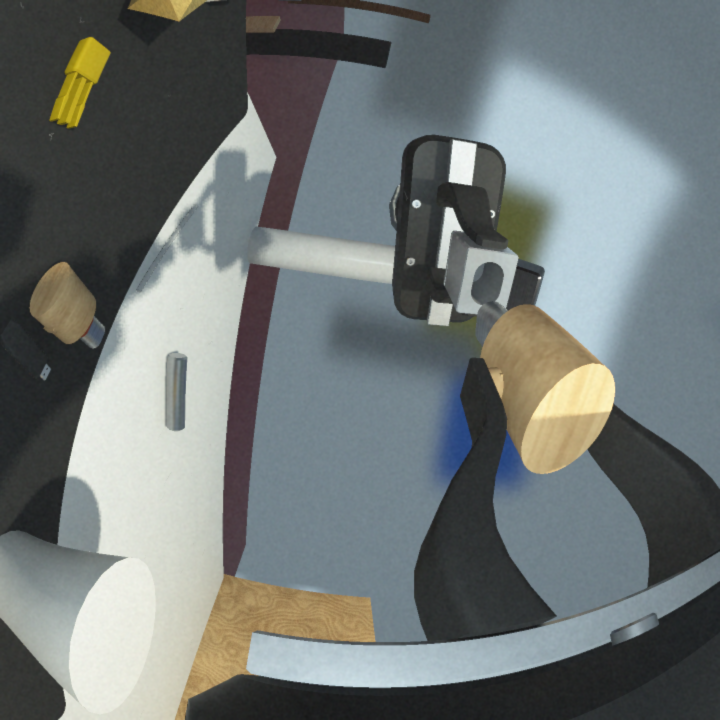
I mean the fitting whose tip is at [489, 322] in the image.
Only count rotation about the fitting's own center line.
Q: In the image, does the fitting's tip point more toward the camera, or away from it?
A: away

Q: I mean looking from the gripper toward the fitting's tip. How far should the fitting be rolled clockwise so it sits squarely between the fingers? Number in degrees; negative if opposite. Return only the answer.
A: 5.6

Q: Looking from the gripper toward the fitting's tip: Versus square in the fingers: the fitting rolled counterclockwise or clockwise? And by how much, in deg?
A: 5.6 degrees counterclockwise
